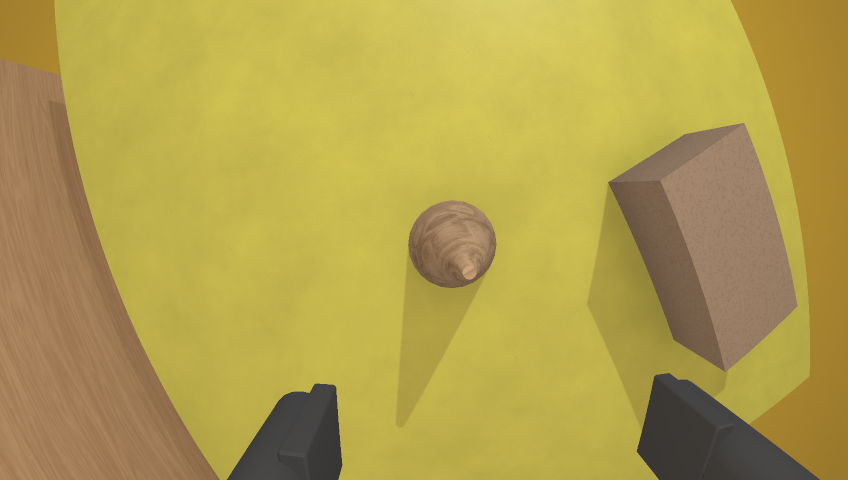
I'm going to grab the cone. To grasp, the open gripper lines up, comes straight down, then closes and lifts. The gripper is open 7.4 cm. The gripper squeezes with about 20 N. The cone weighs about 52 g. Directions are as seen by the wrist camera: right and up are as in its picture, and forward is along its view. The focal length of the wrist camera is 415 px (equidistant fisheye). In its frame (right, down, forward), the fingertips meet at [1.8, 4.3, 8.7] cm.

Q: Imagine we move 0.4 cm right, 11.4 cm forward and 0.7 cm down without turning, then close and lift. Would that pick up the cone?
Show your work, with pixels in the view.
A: Open fingertips: [394, 340] and [541, 339]
Their height above the table: 6.8 cm
Way in: clear.
Between the pads: nothing. They close 2.0 cm to the side of it.
Answer: No.

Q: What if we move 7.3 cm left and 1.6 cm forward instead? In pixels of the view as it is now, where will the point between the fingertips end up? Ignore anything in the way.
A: [227, 392]

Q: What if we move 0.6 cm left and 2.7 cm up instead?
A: [480, 316]
